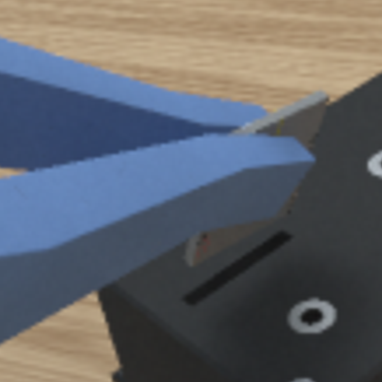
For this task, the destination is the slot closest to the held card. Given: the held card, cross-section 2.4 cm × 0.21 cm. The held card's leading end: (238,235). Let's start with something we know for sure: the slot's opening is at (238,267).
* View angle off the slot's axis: 49°
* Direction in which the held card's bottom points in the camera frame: [-0.26, 0.66, 0.71]
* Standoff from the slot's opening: 11 mm
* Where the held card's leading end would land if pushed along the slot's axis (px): (248,278)
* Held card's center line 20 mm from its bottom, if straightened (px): (220,148)
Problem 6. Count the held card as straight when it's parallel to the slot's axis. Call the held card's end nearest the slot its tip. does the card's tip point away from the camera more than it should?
yes
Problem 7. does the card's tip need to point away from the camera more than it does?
no
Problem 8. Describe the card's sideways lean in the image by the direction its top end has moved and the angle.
Right, 18°
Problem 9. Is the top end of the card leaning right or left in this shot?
Right.
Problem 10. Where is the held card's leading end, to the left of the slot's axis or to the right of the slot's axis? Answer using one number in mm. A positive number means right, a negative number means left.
1
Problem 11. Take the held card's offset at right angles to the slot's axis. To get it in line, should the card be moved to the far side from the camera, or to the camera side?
To the far side from the camera, 4 mm.
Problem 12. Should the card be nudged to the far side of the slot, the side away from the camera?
Yes
